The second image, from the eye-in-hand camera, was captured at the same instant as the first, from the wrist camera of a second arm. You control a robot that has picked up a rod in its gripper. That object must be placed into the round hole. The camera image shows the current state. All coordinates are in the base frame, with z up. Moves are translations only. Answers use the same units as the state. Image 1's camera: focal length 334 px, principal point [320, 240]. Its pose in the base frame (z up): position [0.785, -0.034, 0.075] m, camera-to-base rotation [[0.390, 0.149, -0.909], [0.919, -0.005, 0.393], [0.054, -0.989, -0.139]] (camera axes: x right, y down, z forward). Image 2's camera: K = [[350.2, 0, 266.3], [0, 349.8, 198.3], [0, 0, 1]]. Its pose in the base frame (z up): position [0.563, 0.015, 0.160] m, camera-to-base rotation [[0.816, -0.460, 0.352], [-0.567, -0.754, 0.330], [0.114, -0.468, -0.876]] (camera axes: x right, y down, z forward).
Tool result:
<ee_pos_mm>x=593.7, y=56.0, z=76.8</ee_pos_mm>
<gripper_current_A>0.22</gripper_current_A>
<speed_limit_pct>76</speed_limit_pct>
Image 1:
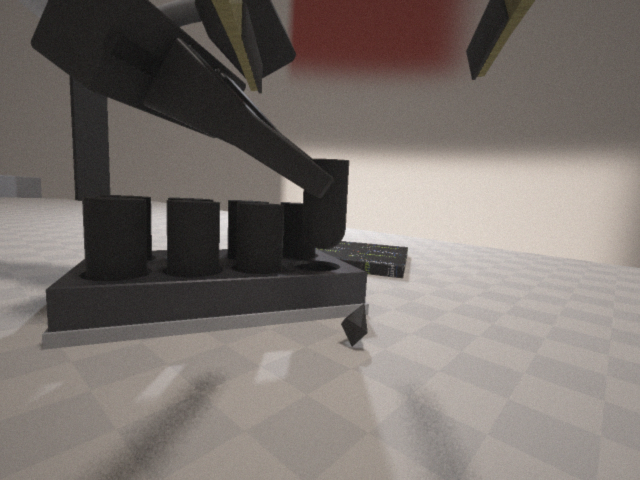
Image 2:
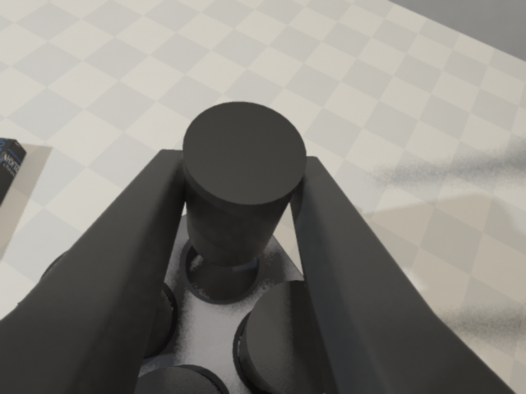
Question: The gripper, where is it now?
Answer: x=593.7, y=56.0, z=76.8

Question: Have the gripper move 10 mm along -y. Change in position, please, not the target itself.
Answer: x=0.0, y=-10.0, z=0.0

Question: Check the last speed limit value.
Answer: 76%
